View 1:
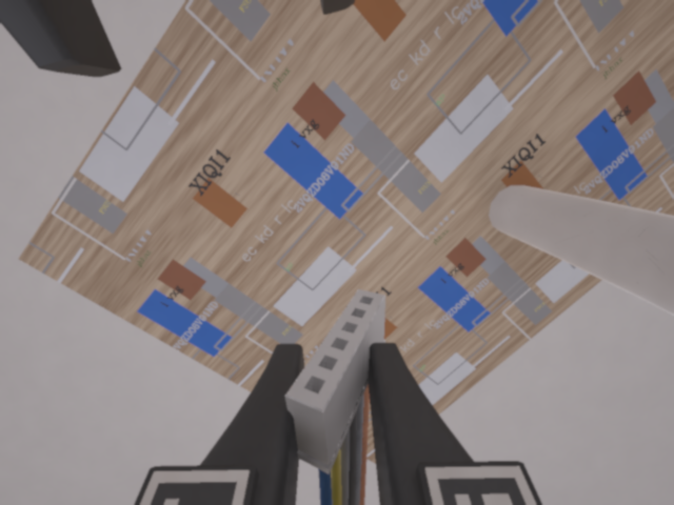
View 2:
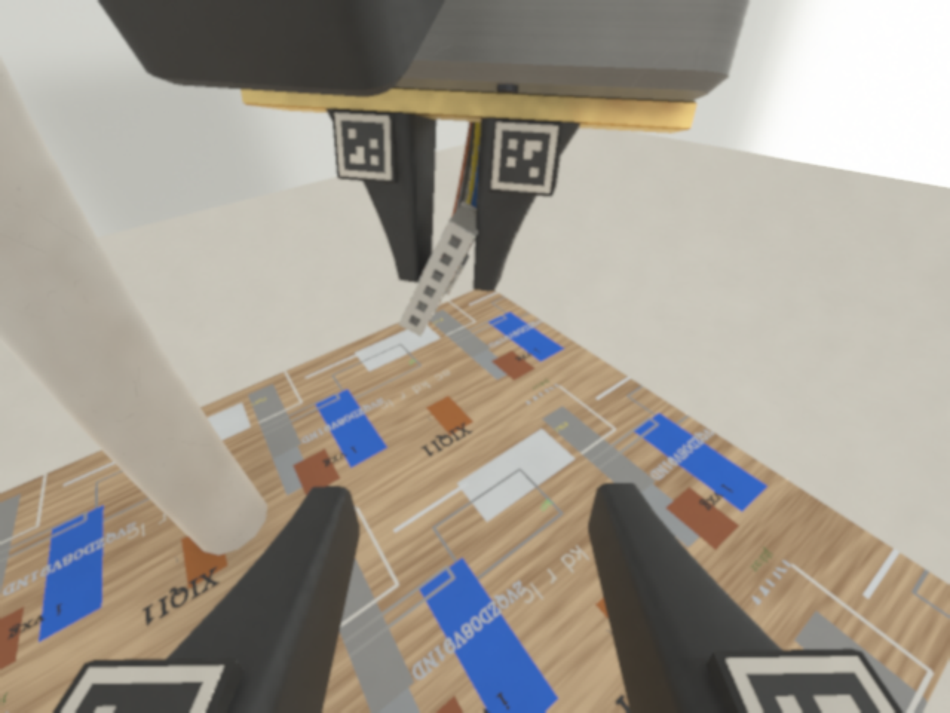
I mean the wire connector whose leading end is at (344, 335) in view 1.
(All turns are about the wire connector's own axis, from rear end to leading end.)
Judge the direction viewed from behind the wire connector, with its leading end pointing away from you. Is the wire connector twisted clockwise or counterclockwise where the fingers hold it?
Counterclockwise
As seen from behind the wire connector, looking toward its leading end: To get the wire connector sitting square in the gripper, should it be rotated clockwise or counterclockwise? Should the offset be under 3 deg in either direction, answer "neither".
Clockwise
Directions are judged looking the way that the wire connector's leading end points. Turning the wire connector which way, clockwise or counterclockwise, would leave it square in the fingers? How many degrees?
26 deg clockwise
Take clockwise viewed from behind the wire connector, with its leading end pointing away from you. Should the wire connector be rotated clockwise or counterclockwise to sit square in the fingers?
Clockwise
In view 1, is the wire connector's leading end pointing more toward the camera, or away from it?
Toward
